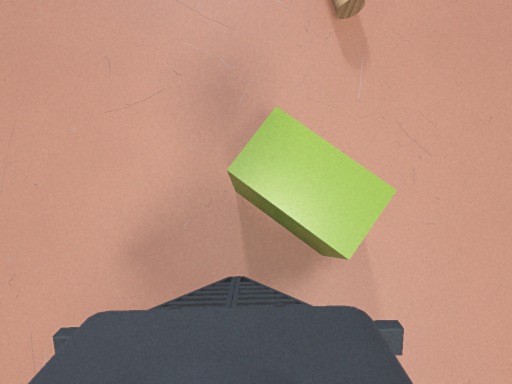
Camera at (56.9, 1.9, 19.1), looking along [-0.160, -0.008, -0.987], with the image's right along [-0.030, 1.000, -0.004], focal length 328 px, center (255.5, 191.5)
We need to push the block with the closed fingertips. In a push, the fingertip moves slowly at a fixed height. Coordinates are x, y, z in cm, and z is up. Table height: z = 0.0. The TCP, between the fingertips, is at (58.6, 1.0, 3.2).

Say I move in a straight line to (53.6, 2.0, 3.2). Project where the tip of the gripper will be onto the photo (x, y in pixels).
(260, 176)

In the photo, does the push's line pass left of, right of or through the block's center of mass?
Left of it

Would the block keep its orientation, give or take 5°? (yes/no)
no

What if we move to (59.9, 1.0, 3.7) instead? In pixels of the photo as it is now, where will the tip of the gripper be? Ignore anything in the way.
(235, 311)

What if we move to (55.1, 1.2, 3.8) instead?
(244, 206)
